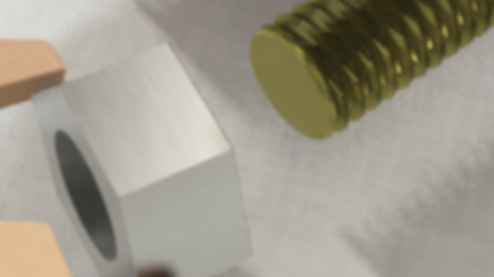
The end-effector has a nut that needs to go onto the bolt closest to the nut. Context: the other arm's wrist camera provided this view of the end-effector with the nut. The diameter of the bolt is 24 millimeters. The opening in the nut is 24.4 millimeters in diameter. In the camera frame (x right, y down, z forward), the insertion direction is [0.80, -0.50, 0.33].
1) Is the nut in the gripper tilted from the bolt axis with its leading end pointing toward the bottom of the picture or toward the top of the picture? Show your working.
Leading end at x=190, y=150
20 mm back along its center line: x=87, y=195
If it were straight, that would be at x=97, y=212
The difference has a component of 20.1 px toward the top of the picture
At about 5.92 px/mm, that's 20.1 / 5.92 = 3.4 mm
Its tail end leans asin(3.4 / 20) = 10° that way, so its leading end points toward the bottom of the picture
So: down
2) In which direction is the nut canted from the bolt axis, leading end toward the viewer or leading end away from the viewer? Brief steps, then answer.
Leading end at x=190, y=150
20 mm back along its center line: x=87, y=195
If it were straight, that would be at x=97, y=212
The difference has a component of 0.9 px away from the viewer
At about 1.48 px/mm, that's 0.9 / 1.48 = 0.6 mm
Its tail end leans asin(0.6 / 20) = 2° that way, so its leading end points toward the viewer
So: toward
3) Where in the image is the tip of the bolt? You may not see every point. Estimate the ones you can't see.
x=288, y=87
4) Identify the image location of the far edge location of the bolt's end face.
x=268, y=100
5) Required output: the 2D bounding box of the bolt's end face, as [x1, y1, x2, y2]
[249, 34, 328, 139]
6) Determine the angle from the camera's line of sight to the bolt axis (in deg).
66
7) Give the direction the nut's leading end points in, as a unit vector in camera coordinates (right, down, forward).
[0.89, -0.35, 0.28]
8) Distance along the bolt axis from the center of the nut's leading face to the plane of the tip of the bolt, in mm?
21.9 mm
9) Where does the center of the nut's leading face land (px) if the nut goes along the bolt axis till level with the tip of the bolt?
x=287, y=87
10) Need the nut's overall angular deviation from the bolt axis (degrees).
10
